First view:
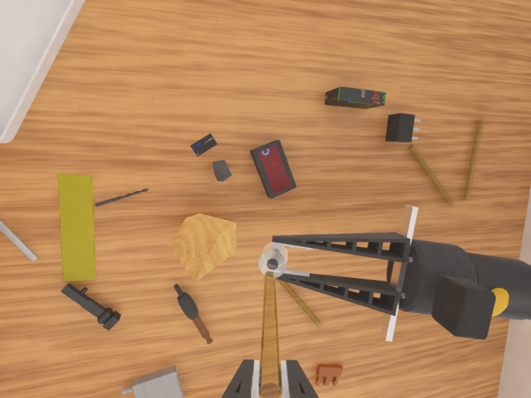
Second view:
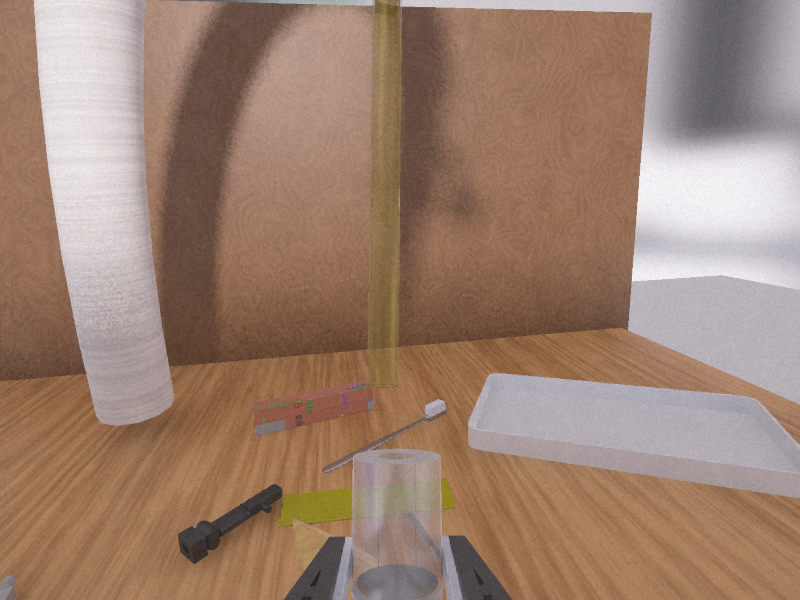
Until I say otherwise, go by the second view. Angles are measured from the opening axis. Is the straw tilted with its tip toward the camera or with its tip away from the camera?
It's tilted 5° with its tip away from the camera.
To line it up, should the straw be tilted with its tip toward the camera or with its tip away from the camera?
Tilt it 5° with its tip toward the camera.
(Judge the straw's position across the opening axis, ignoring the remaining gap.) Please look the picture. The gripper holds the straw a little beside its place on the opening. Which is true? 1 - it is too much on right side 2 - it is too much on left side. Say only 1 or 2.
2
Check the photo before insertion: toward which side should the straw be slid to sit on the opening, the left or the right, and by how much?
The right, 3.7 mm
